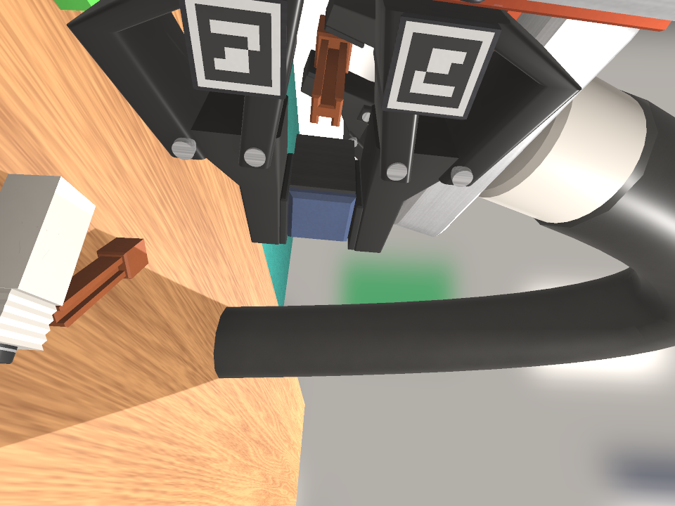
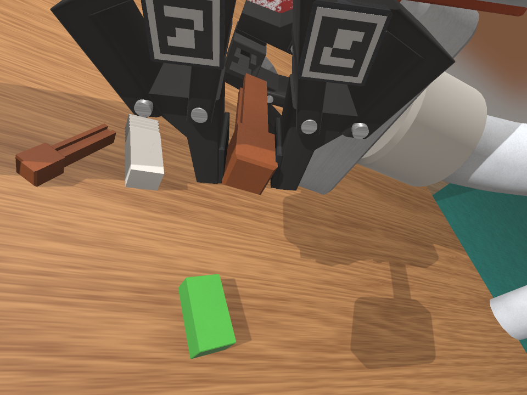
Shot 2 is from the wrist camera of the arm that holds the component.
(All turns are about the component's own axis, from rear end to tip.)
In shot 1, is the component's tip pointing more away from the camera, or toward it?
toward
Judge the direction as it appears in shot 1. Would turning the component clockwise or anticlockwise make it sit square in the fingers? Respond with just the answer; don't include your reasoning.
clockwise
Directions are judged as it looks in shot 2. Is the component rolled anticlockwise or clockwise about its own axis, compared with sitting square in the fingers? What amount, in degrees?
16 deg clockwise
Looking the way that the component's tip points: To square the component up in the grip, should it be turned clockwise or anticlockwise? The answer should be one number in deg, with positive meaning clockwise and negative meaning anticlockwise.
-16
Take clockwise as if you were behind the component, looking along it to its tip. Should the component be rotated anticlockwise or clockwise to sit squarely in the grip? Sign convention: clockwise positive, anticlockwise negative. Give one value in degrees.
-16
